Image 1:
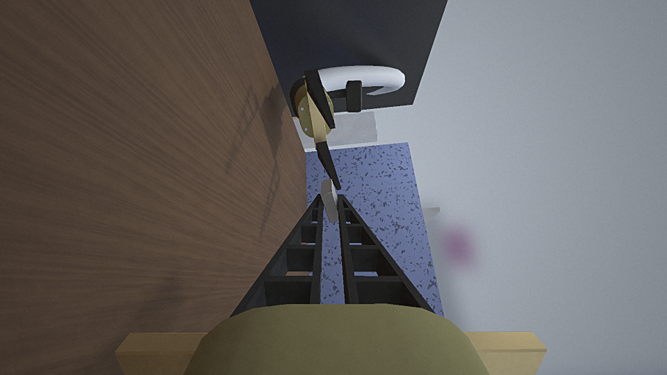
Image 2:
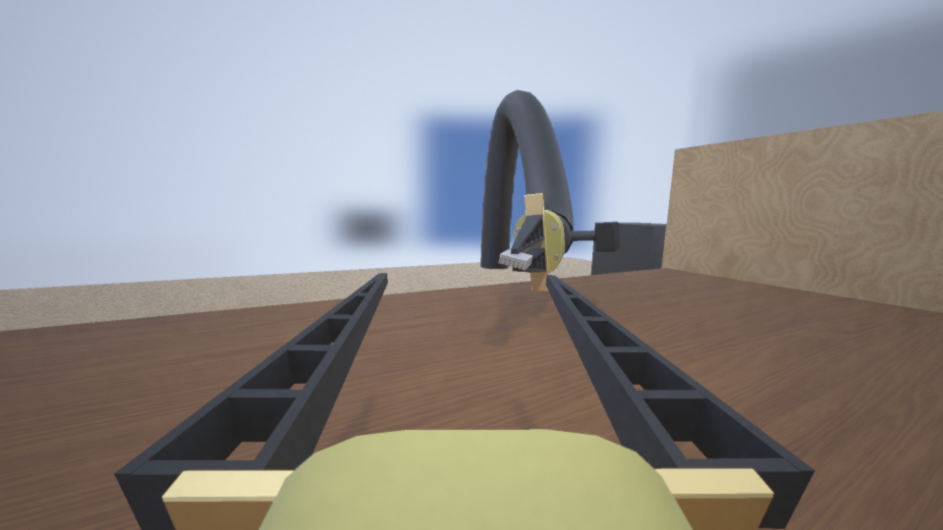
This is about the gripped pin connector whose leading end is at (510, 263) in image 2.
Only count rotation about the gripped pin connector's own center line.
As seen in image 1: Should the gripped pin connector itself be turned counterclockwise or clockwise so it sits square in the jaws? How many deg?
Clockwise, 17°
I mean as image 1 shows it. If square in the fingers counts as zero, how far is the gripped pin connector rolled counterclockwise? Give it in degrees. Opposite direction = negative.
17
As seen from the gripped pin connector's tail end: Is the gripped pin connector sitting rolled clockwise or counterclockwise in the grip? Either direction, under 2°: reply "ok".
Counterclockwise
